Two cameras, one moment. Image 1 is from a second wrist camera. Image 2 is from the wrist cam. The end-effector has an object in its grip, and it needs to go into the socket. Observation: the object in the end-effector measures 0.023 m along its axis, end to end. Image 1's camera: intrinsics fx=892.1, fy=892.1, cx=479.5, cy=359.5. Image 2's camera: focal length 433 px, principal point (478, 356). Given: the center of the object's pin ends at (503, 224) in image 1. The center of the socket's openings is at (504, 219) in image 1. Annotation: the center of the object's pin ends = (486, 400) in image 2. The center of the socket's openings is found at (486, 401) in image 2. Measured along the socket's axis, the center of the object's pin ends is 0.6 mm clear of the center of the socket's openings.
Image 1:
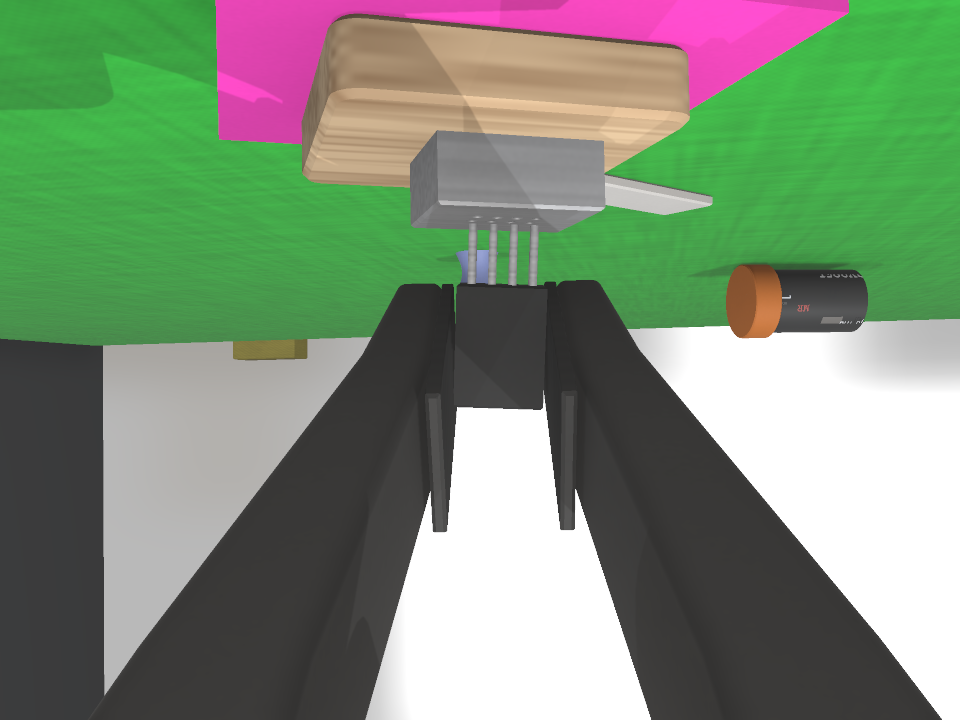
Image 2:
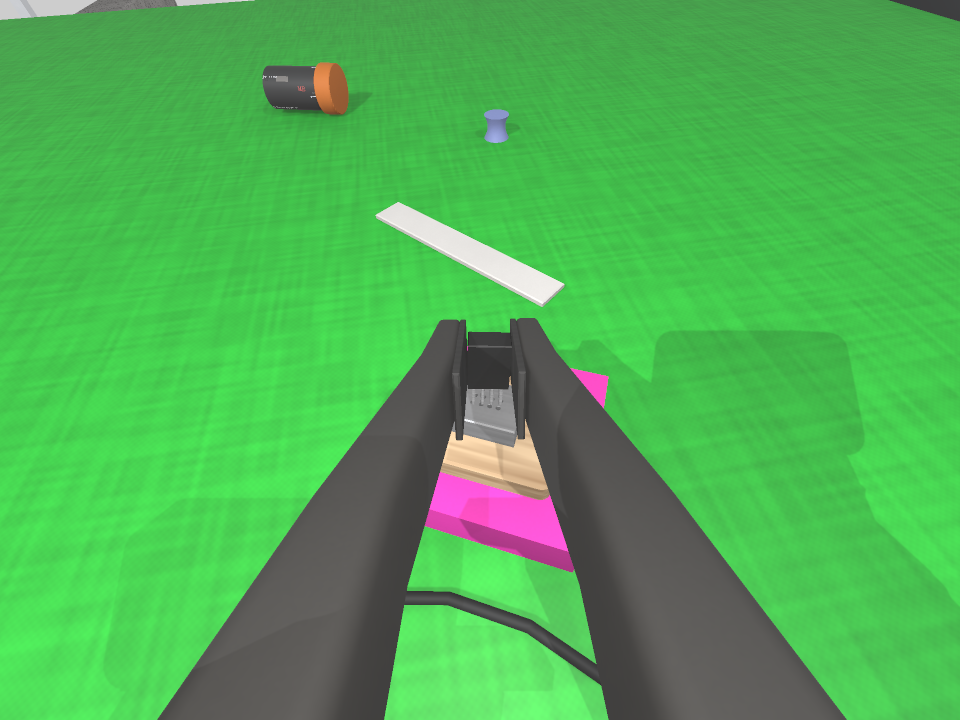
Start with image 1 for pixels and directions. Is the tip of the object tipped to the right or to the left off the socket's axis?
Right

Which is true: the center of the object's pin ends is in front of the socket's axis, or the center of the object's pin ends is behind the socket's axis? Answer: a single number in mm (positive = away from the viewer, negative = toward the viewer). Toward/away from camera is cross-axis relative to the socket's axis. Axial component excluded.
0.0

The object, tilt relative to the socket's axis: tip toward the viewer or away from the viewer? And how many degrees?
Toward, 9°

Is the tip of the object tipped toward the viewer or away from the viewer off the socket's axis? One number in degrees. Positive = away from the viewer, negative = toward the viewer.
-9

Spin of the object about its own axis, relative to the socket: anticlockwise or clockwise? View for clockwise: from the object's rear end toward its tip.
Anticlockwise
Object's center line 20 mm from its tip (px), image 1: (498, 383)
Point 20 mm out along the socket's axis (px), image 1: (507, 380)
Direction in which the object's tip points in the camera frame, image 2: [-0.02, 0.75, 0.66]
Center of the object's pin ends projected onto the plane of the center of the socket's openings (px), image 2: (486, 401)
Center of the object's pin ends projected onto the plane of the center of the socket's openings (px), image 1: (503, 219)
